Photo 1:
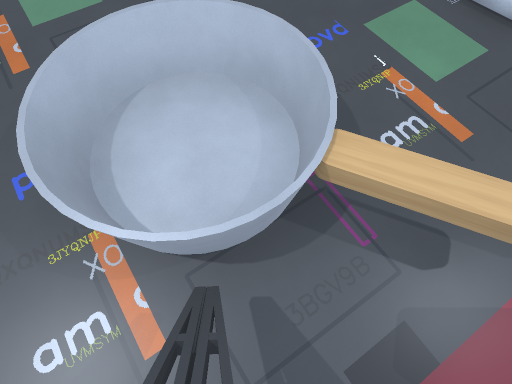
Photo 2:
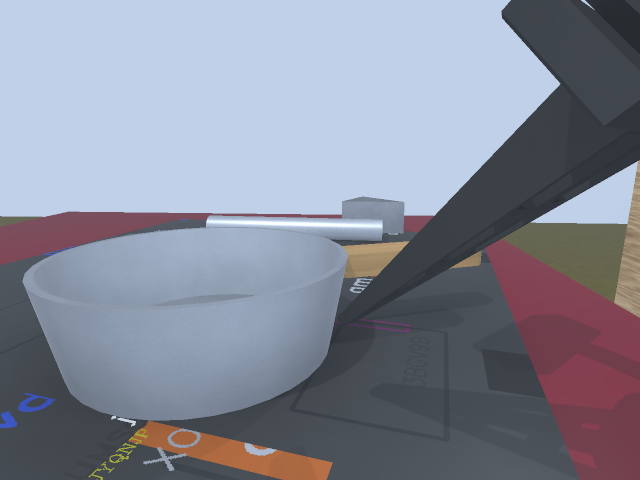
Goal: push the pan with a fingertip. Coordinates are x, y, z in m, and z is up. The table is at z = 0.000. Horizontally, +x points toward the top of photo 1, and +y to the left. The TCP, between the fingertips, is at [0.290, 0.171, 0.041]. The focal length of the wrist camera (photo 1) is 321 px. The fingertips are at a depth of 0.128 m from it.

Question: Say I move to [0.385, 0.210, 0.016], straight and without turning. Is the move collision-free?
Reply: No.

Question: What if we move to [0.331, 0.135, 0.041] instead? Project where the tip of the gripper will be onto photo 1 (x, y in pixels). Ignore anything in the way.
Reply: [292, 198]

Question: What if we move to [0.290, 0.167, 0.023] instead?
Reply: [221, 298]
